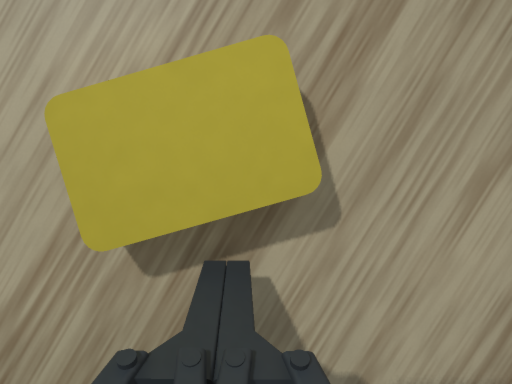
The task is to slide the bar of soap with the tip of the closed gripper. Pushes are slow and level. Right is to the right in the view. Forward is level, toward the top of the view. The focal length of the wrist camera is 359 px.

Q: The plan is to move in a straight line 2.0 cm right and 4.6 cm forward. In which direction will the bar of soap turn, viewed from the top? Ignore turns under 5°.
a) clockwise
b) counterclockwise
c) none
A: b

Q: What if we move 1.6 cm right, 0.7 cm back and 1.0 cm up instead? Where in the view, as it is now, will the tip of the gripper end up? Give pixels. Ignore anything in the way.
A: (275, 309)

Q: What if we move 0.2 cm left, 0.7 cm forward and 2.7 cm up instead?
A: (212, 281)

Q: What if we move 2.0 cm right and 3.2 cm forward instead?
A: (285, 185)

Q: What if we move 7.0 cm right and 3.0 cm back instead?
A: (430, 362)
